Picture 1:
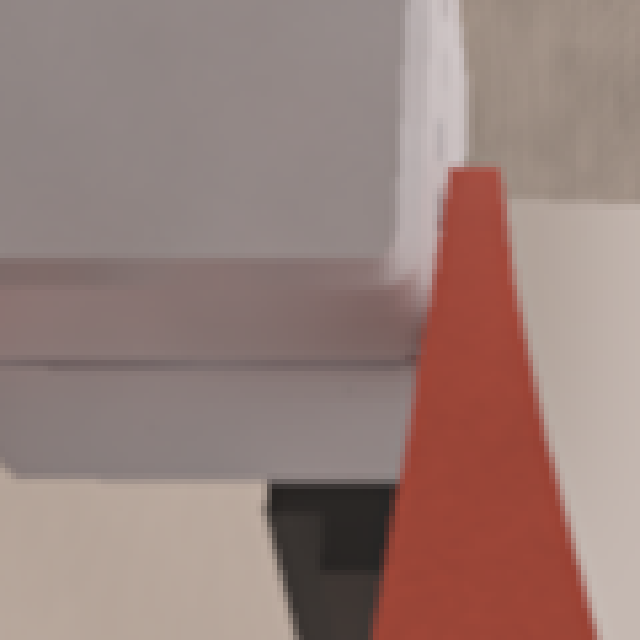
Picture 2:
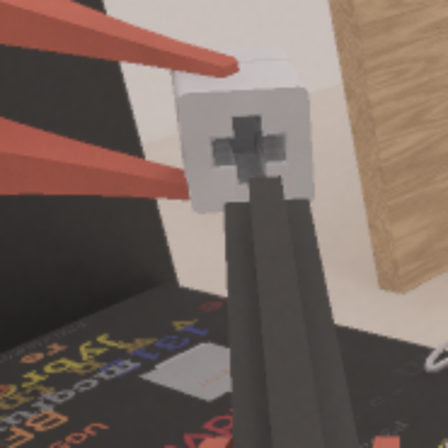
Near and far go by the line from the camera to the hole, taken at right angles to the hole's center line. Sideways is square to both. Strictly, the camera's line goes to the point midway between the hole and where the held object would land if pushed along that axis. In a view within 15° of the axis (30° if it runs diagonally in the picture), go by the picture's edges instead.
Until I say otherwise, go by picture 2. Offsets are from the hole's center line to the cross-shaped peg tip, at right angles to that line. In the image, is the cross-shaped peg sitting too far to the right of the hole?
No

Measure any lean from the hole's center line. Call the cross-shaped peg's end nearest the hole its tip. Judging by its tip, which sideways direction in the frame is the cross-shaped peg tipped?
Right

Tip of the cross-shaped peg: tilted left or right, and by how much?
Right by 5°

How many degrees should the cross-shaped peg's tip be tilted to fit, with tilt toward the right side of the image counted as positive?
-5°

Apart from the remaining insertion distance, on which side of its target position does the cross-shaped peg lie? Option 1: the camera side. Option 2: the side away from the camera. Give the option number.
1
